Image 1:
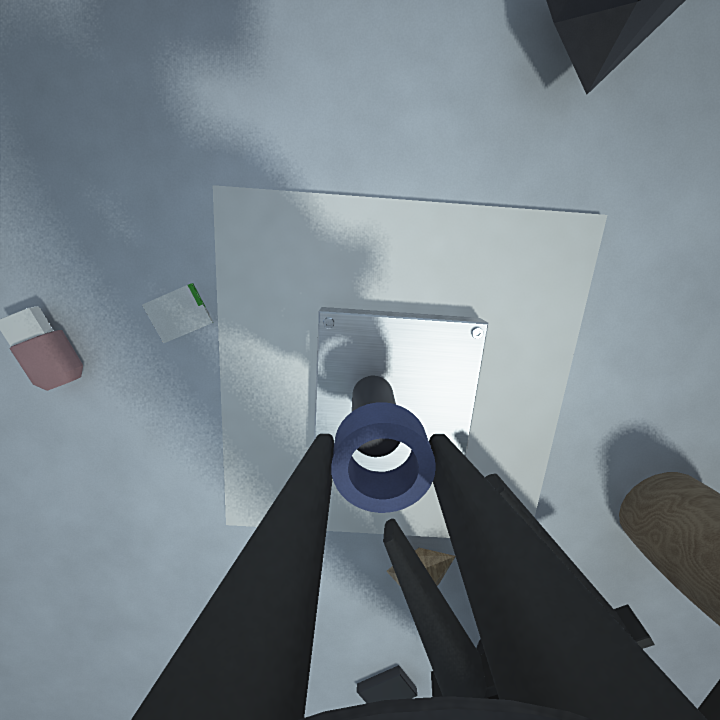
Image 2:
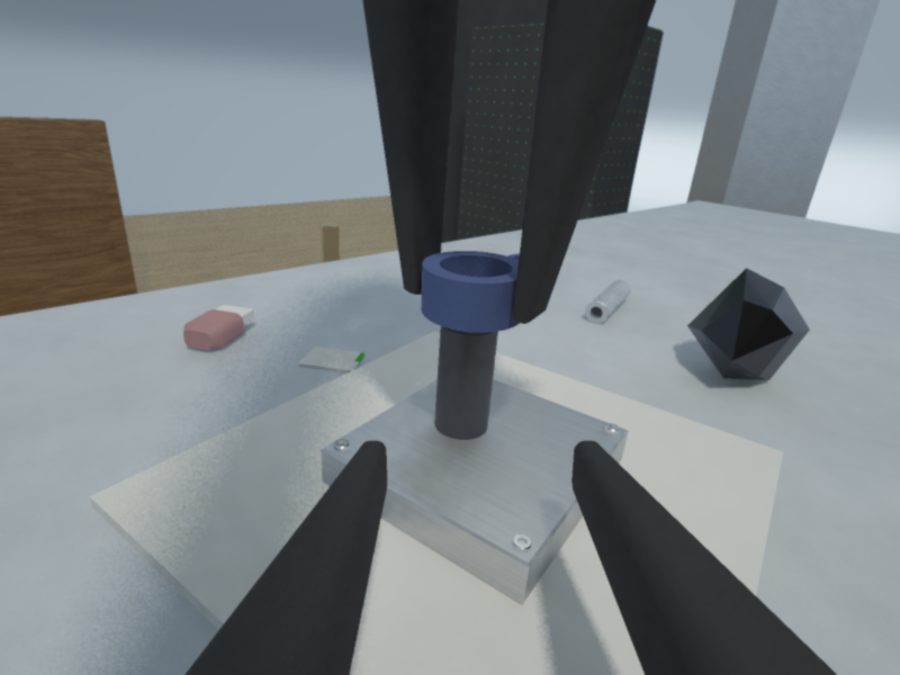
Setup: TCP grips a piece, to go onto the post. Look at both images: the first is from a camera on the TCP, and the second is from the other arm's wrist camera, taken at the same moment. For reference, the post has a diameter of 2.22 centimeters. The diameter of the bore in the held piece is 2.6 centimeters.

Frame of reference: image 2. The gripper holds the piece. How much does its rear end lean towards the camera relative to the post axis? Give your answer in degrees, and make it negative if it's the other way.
1
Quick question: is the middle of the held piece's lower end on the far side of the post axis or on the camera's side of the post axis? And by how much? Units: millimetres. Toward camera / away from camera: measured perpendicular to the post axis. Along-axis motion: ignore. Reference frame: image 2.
camera's side, 2.2 mm
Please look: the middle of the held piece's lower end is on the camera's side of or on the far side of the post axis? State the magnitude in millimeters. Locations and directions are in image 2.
camera's side, 2.2 mm
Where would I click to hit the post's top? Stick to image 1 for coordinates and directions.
[376, 434]
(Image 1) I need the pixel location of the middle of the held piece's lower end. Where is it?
[380, 444]
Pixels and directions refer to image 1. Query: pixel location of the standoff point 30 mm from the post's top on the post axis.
[380, 475]
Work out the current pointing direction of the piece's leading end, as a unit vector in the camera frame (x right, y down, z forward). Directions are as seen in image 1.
[0.00, -0.30, 0.95]
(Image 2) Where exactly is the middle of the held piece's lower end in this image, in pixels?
[472, 311]
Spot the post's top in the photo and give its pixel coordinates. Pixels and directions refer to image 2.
[469, 323]
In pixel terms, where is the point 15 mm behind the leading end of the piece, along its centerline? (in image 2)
[475, 272]
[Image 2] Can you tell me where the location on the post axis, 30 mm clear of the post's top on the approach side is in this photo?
[476, 246]
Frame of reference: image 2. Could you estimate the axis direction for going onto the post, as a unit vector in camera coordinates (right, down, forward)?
[-0.06, 0.91, 0.40]
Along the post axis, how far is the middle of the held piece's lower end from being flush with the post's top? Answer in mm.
5.9 mm
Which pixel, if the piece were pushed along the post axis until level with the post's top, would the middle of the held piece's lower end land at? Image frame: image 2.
[471, 326]
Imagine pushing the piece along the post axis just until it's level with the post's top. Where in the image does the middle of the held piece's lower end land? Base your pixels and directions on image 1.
[380, 437]
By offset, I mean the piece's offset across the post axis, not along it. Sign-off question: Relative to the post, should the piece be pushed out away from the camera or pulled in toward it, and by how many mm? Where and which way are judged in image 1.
In toward the camera, 1.8 mm
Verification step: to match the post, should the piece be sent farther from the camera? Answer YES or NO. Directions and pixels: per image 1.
NO
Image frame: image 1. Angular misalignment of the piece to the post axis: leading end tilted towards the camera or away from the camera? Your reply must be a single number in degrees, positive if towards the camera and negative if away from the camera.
1
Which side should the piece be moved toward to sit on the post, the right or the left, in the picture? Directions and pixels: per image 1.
left
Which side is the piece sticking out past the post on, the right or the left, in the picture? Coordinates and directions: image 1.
right
